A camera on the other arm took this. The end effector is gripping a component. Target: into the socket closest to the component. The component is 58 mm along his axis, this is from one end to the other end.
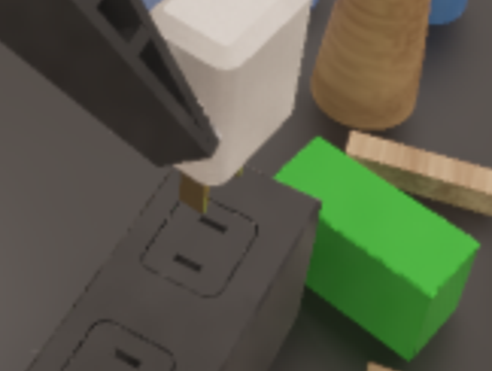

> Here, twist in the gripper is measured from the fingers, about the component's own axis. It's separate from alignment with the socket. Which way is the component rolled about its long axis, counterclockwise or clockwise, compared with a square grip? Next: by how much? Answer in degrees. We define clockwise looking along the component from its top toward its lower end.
clockwise, 15°
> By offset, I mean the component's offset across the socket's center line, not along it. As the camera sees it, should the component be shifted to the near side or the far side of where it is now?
the far side
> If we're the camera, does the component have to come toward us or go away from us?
away from us
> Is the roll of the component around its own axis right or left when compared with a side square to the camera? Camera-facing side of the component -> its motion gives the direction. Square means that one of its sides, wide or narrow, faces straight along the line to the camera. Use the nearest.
left
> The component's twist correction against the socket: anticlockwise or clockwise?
The twist correction is anticlockwise.
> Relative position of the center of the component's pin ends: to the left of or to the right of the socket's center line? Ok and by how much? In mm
right, 0.6 mm
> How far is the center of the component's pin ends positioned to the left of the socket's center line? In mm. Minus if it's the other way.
-0.6
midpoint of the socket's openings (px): (200, 243)
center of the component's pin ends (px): (210, 187)
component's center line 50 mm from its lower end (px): (229, 22)
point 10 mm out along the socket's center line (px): (203, 216)
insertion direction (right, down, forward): [-0.04, 0.76, 0.65]
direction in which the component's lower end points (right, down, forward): [-0.03, 0.74, 0.67]
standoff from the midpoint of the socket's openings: 24.9 mm
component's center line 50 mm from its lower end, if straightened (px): (231, 16)
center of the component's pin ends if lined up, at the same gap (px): (209, 173)
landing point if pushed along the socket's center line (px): (201, 257)
